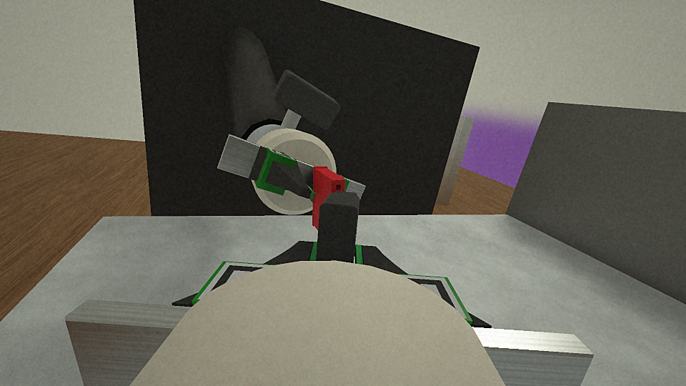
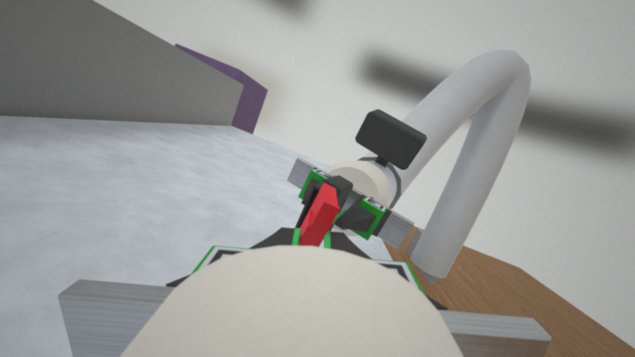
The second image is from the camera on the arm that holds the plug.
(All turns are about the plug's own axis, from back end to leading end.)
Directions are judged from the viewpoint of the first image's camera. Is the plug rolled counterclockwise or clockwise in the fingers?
counterclockwise

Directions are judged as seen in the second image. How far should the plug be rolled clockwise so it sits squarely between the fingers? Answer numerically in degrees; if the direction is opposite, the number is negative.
-21
